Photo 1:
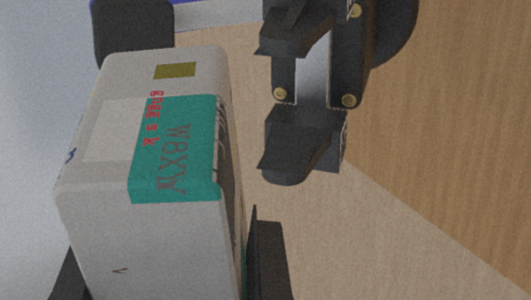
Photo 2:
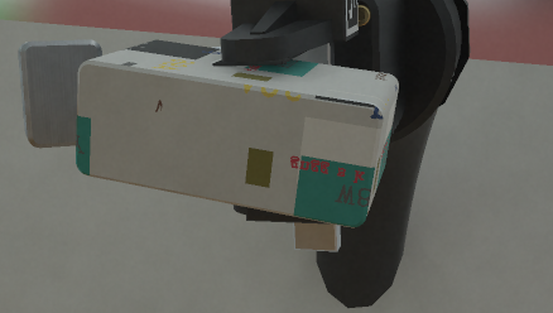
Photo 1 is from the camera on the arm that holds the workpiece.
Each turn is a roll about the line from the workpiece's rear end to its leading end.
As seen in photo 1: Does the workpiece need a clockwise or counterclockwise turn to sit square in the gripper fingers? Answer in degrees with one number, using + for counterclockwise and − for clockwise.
-10
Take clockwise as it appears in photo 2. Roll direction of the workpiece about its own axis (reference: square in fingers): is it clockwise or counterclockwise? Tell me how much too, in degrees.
clockwise, 10°
